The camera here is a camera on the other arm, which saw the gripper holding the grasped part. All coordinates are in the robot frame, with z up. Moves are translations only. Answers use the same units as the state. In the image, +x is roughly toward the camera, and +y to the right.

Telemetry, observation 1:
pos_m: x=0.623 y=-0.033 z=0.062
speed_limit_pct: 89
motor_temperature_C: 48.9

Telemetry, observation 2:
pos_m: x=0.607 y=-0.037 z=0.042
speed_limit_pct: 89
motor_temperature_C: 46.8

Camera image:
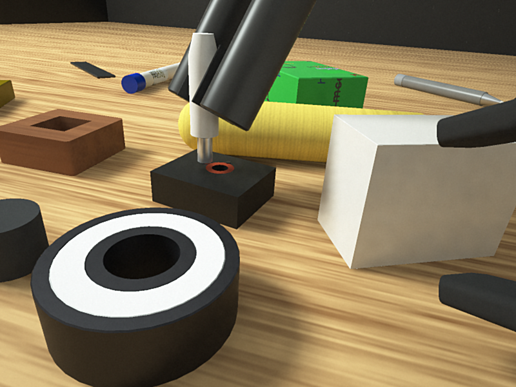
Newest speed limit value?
89%
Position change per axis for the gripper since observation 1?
x=-0.016 y=-0.004 z=-0.020
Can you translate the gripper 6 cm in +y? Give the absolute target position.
x=0.607 y=0.023 z=0.042
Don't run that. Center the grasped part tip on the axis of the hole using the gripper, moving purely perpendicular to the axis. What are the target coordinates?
x=0.607 y=-0.032 z=0.042
